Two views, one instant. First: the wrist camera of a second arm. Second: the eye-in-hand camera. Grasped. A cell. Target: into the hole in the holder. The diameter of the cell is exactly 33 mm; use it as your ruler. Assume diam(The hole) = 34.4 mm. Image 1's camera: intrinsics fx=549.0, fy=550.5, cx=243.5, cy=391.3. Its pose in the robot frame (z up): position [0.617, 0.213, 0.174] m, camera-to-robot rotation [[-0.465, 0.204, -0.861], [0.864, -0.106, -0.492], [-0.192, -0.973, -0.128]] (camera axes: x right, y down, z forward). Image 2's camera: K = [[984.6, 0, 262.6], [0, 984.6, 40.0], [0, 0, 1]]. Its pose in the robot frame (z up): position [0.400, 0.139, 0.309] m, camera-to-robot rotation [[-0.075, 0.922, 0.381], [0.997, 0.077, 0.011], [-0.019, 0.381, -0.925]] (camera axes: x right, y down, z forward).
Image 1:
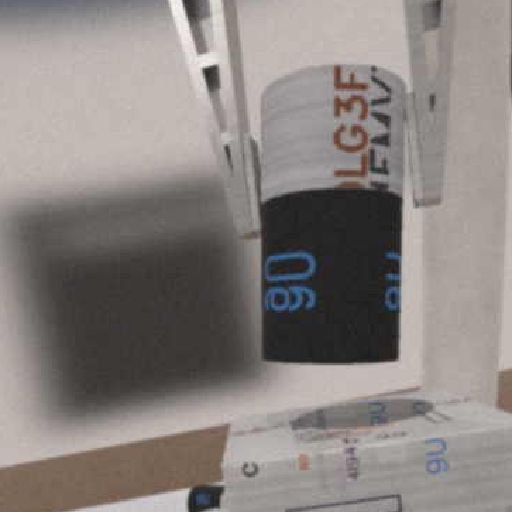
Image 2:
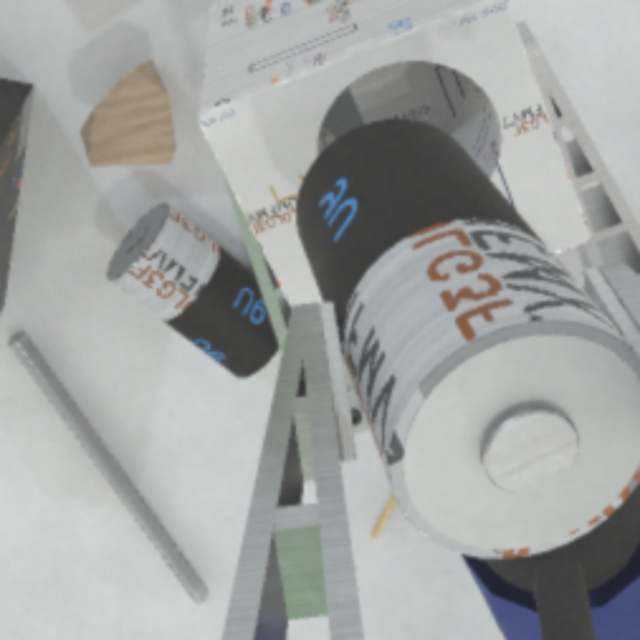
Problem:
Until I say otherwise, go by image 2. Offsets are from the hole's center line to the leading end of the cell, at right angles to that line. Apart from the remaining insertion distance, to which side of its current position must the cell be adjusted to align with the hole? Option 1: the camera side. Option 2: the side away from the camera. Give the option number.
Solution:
1
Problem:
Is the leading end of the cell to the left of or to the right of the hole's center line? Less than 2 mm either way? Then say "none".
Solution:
left
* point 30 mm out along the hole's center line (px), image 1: (347, 291)
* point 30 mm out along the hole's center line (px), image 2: (438, 233)
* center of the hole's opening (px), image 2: (409, 146)
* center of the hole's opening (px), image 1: (363, 412)
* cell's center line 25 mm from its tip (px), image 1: (330, 255)
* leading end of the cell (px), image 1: (329, 360)
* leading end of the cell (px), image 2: (388, 206)
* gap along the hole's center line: 14.3 mm
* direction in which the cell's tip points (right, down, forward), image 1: [0.01, 0.99, 0.12]
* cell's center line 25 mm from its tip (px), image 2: (432, 281)
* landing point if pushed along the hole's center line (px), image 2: (378, 167)
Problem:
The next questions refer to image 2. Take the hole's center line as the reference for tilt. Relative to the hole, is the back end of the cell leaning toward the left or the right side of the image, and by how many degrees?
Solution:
Toward the right side, 8 degrees
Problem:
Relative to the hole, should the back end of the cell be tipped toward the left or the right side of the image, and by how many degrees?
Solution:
Toward the left side, 8 degrees
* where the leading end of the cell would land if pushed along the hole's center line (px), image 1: (336, 417)
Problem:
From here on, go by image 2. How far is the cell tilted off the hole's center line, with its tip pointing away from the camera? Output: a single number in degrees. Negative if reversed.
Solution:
1
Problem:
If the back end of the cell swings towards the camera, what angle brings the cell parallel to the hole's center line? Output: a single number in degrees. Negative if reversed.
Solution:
-1
